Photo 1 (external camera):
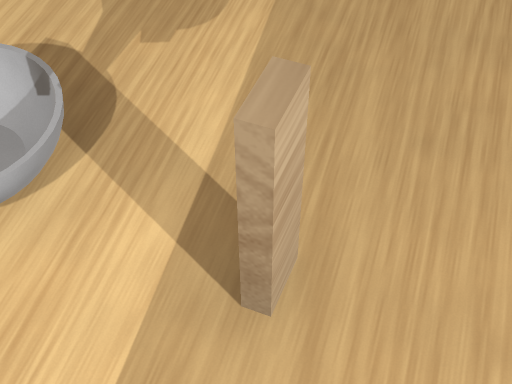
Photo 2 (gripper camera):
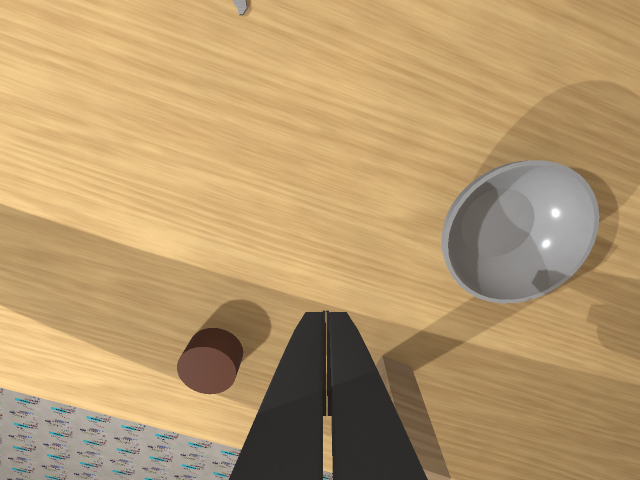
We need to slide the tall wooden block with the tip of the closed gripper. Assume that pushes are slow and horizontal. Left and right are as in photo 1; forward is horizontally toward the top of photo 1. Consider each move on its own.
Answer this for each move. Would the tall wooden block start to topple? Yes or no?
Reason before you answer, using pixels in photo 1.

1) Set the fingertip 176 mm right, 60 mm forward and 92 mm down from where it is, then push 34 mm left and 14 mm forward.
Center of mass: (271, 201)
Path: (359, 199) to (255, 168)
The push is 60 mm up, and the edge of the base is 7 mm past the center of mass.
Tipping takes table friction over about 0.1, and most tables have more.
Answer: Yes

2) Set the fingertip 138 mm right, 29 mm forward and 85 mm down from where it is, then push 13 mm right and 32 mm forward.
Center of mass: (271, 201)
Path: (240, 265) to (283, 182)
The push is 68 mm up, and the edge of the base is 16 mm past the center of mass.
Tipping takes table friction over about 0.2, and most tables have more.
Answer: Yes
